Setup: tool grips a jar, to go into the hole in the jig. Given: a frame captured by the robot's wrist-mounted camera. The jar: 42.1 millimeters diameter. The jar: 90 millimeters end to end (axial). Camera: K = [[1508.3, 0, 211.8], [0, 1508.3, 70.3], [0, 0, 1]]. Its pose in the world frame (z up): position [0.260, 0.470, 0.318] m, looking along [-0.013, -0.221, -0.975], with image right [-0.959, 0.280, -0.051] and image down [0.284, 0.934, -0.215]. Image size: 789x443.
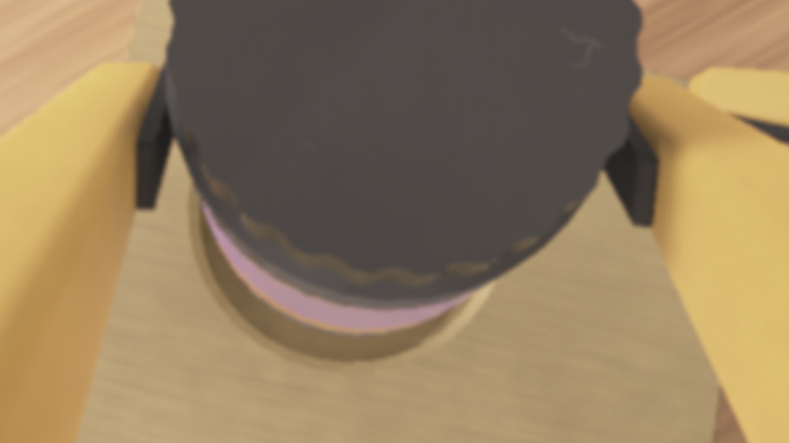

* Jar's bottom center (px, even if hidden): (356,186)
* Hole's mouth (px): (347,209)
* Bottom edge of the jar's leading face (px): (359,322)
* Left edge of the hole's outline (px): (198,210)
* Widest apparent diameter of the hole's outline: 302 px
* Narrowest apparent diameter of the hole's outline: 296 px
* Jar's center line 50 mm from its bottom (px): (376,122)
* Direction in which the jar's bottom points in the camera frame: [0.05, 0.21, 0.98]
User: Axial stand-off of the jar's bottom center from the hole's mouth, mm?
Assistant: Hard to tell when looking along the axis: about 14 to 40 mm. A look from the side would help.
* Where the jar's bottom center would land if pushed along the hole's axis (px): (346,217)
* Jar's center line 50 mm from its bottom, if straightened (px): (375,122)
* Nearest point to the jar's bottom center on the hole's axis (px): (357,177)
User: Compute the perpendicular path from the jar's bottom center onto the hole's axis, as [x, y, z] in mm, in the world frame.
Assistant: [-0.6, -1.3, 0.0]
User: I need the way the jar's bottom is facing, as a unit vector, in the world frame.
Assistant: [0.00, 0.00, -1.00]
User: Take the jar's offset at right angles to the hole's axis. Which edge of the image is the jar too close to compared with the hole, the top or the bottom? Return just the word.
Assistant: bottom
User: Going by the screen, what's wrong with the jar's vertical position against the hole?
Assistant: It's low
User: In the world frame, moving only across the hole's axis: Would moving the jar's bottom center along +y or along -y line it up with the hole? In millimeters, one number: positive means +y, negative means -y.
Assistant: -1
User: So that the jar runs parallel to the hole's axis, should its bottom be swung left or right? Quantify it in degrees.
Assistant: 0.0°
